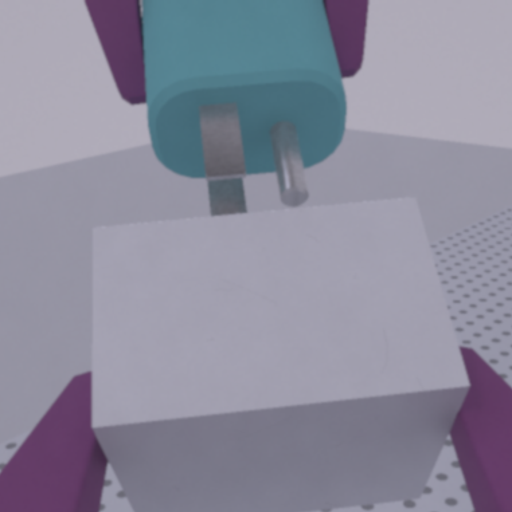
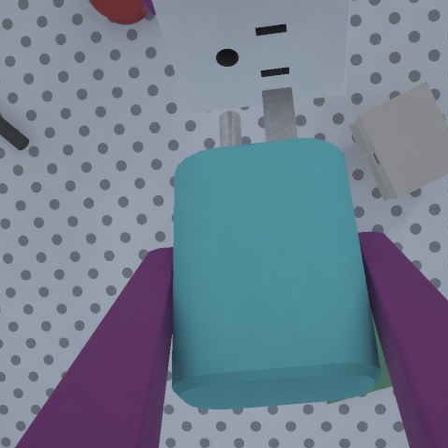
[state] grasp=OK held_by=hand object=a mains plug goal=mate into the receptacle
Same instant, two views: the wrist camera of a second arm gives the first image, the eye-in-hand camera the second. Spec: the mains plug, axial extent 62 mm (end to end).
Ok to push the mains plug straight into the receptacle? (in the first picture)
Yes. It's lined up and straight, so guide it straight in.
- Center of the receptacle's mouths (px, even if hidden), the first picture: (271, 289)
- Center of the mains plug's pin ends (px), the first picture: (259, 202)
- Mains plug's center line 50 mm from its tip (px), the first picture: (232, 15)
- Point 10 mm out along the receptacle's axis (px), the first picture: (264, 238)
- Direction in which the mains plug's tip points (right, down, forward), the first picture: [0.12, 0.85, -0.51]
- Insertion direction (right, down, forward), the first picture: [0.12, 0.85, -0.51]
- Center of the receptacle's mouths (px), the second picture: (251, 54)
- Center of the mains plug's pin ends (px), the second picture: (255, 113)
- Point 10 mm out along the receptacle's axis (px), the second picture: (254, 86)
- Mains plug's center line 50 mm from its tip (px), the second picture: (272, 327)
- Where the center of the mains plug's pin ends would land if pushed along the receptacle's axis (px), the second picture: (251, 55)
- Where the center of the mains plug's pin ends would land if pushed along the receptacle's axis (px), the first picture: (272, 289)
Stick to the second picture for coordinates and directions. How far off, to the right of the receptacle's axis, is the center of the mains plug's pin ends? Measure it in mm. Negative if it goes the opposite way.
-0.1
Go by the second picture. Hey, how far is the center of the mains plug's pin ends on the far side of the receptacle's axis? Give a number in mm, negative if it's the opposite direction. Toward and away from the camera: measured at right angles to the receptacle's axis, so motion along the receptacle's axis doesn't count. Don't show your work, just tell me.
0.2
